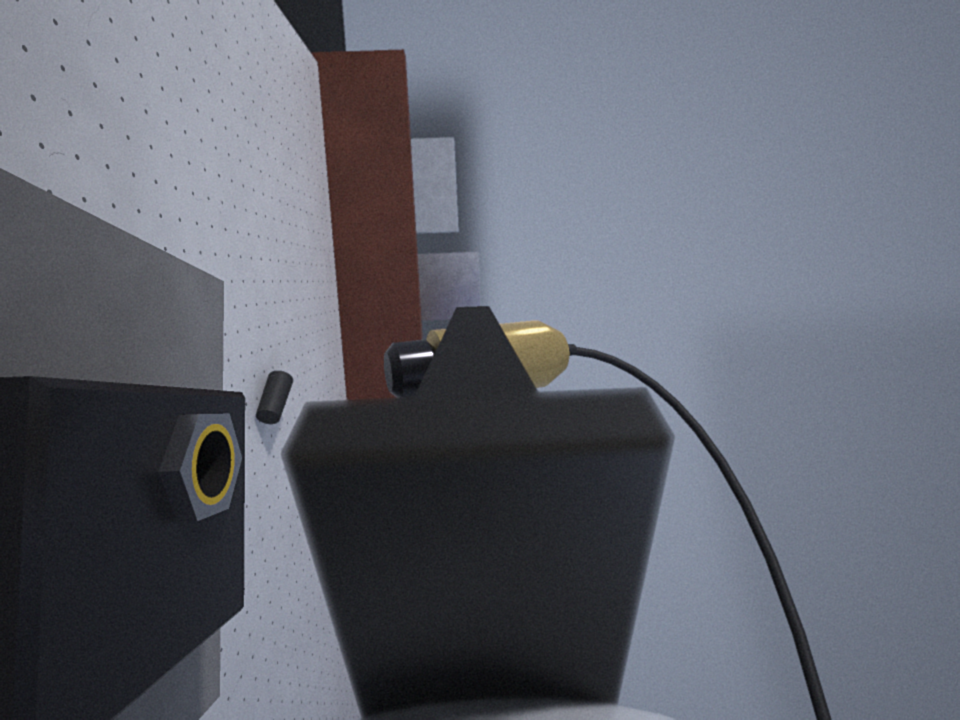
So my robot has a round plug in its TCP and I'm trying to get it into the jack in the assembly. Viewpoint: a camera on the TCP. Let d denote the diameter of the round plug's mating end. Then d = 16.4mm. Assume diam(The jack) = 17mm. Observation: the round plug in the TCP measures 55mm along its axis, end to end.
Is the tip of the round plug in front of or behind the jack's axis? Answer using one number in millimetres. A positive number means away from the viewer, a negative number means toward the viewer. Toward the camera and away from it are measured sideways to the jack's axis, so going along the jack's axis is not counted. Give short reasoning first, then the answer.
Tip at [387, 372], jack at [214, 463]
Gap along the axis ≈ 43.4 mm
Pushed straight in, it lands at [233, 378]
Its miss has a component of 18.3 px away from the viewer
Scale that way ≈ 1.91 px/mm
Offset = 18.3 / 1.91 = 9.6 mm
Final answer: 9.6
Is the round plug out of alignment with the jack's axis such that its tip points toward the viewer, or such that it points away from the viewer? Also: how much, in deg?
20 deg toward
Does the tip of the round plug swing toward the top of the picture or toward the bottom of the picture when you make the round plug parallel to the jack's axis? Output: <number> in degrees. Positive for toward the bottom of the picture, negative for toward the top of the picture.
-6
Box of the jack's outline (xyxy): [196, 430, 231, 497]
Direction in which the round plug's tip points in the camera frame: [-0.93, 0.11, -0.35]
